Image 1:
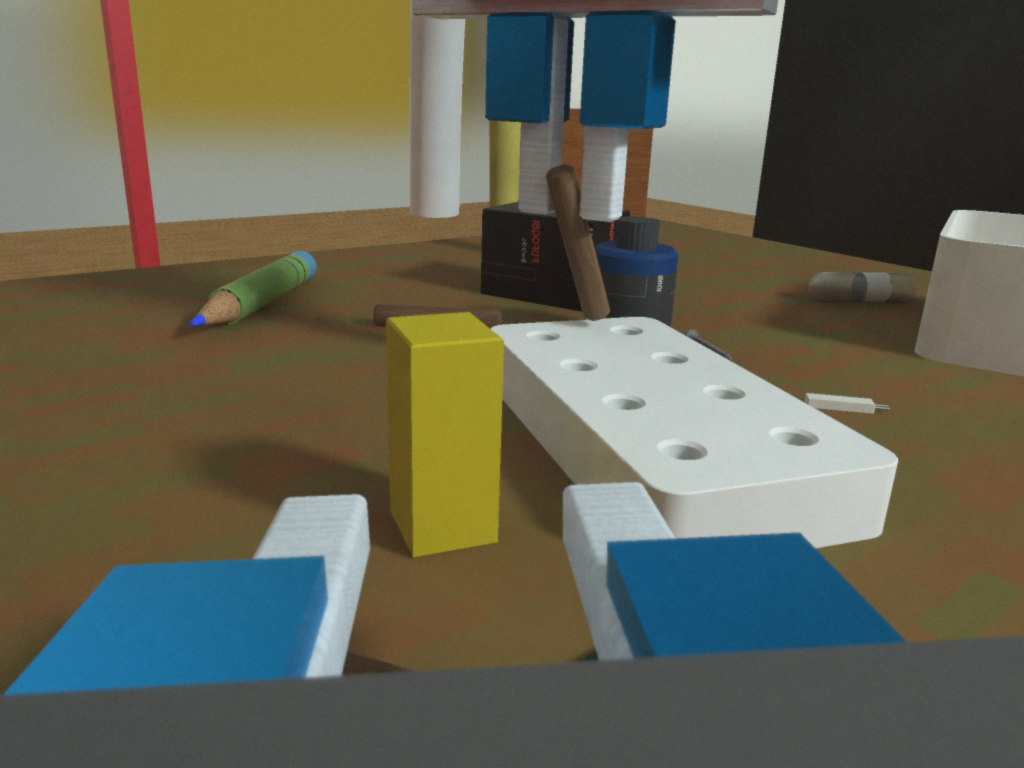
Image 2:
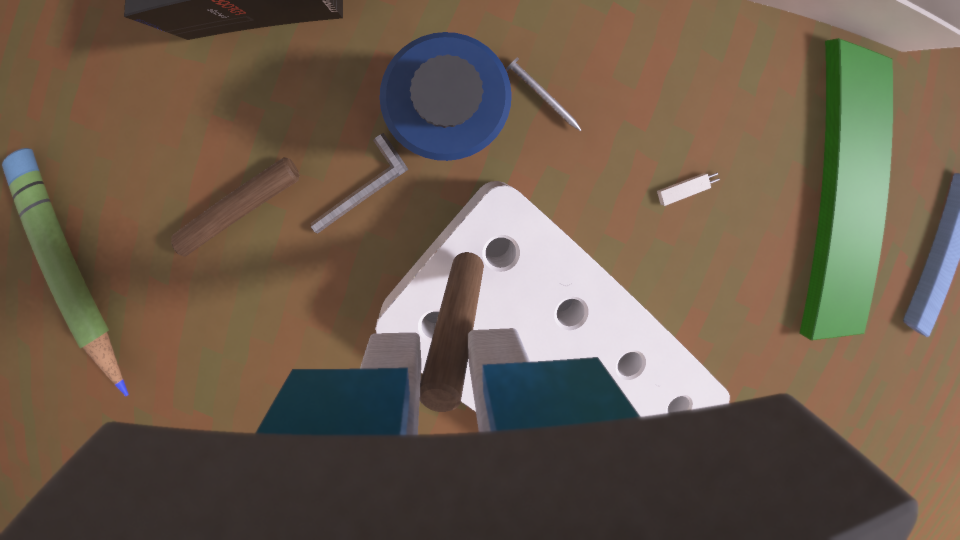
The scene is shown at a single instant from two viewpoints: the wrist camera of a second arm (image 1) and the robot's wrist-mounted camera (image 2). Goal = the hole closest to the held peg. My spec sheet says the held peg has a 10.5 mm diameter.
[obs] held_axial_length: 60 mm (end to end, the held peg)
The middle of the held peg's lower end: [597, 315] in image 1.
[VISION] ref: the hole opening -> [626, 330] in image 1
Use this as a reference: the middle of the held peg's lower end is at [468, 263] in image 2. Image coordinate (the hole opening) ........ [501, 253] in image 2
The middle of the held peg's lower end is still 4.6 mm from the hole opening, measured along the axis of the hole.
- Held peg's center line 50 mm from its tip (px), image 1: [566, 196]
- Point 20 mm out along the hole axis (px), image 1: [630, 280]
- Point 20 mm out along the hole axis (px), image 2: [509, 267]
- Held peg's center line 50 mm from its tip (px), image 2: [445, 370]
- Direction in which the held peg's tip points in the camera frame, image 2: [0.11, -0.54, 0.83]
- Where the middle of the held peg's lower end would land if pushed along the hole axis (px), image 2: [467, 260]
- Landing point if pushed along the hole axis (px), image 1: [596, 326]
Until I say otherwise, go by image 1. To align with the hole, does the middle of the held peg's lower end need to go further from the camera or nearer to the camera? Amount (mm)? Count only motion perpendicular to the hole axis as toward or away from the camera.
Nearer, 2.3 mm
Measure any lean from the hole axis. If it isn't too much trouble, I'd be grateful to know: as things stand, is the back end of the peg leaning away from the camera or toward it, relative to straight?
Toward
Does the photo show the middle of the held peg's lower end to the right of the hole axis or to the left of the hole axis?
Left
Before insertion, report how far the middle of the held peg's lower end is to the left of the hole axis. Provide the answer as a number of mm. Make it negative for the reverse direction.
11.6
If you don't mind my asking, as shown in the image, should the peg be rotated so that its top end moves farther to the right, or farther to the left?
Its top end should move 17° farther to the right.
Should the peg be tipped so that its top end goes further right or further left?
right
